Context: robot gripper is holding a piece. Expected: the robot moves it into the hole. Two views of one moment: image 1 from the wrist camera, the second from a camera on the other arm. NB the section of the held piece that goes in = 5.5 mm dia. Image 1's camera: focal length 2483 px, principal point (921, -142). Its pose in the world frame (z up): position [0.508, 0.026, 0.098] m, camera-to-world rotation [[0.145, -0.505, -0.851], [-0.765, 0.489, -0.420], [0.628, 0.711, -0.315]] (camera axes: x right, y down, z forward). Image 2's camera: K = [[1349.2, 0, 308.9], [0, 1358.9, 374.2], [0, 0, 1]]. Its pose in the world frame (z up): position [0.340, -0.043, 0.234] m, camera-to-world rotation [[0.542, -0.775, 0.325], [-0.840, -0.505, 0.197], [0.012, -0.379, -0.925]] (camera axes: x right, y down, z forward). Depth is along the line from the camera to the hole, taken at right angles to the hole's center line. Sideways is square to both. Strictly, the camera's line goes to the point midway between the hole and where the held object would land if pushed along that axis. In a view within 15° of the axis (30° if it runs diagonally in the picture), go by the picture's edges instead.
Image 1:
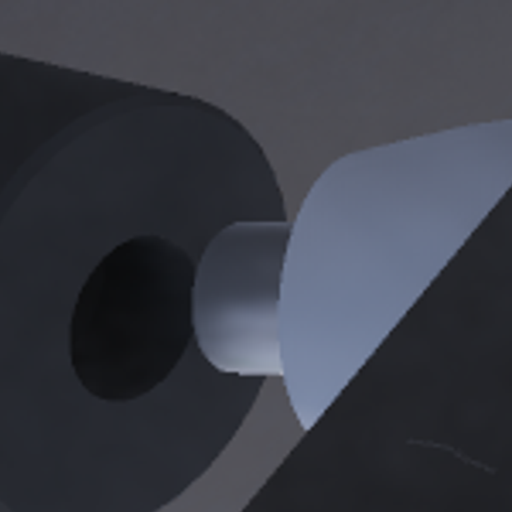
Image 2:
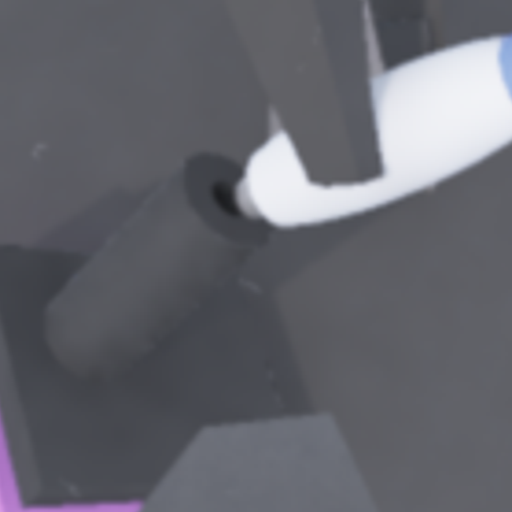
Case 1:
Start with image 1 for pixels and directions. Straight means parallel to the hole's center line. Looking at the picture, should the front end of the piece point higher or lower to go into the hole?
higher
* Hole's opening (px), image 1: (136, 317)
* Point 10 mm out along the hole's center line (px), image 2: (269, 159)
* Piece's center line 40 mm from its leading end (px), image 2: (478, 97)
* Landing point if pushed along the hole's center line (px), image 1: (176, 280)
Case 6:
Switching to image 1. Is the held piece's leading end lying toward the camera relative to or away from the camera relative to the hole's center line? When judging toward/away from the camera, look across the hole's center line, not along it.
Away
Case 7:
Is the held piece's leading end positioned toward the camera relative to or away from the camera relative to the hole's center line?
Away
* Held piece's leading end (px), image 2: (249, 199)
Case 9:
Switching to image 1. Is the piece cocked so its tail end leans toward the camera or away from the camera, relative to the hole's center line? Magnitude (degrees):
Away, 10 degrees
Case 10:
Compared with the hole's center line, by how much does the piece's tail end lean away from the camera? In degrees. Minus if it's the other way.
10
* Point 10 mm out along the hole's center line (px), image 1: (338, 377)
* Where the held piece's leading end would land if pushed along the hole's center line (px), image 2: (238, 210)
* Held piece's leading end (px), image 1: (231, 296)
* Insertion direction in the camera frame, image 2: [-0.60, 0.47, 0.64]
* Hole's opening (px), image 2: (229, 198)
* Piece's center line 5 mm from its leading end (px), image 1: (352, 300)
